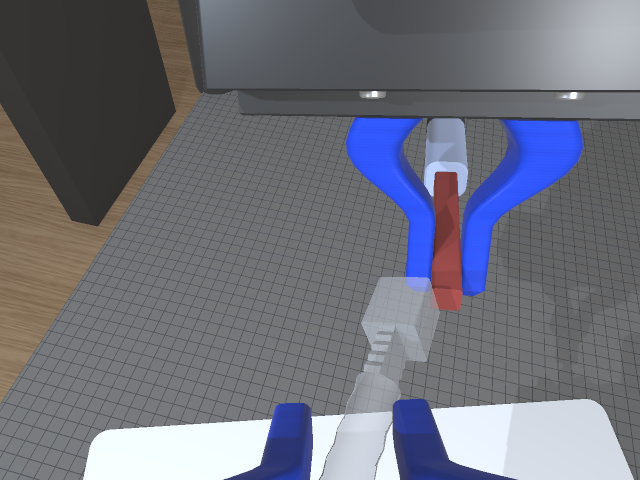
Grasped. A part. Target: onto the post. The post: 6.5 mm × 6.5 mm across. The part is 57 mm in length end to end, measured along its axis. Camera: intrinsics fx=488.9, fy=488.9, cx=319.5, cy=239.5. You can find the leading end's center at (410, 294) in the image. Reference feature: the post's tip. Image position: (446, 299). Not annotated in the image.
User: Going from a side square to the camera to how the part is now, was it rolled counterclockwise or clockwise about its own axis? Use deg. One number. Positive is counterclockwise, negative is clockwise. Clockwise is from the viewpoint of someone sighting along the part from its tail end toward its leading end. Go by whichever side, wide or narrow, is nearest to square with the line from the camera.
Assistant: 27
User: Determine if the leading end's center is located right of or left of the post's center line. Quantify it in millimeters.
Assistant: 7.5 mm left
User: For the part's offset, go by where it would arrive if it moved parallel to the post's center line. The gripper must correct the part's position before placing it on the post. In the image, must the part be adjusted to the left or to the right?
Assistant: To the right
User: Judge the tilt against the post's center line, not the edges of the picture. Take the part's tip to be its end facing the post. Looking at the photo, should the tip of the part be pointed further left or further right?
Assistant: It should be pointed further left.
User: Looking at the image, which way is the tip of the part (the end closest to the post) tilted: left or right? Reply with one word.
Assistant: right
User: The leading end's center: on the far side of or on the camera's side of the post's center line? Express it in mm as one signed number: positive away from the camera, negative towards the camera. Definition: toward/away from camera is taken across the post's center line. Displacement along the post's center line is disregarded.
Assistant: -7.3
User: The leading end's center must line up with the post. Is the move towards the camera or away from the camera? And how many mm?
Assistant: 7.3 mm away
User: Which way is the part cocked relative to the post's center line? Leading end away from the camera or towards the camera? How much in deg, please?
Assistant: 3° towards
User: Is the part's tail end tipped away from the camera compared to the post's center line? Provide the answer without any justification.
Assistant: Yes
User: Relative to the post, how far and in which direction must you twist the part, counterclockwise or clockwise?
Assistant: Twist it 16° clockwise.
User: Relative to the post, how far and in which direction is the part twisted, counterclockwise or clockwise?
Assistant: It's twisted 16° counterclockwise.
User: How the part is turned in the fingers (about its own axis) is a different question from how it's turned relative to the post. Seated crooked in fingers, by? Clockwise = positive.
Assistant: -17°
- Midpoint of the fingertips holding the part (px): (352, 422)
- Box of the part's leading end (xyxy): [379, 275, 440, 313]
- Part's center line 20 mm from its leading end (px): (382, 375)
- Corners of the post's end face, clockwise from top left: (432, 287), (462, 290), (459, 311), (429, 308)
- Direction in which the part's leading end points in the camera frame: [0.37, -0.64, 0.67]
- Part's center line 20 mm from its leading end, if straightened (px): (404, 375)
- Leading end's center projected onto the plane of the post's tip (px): (411, 273)
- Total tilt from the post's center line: 12°
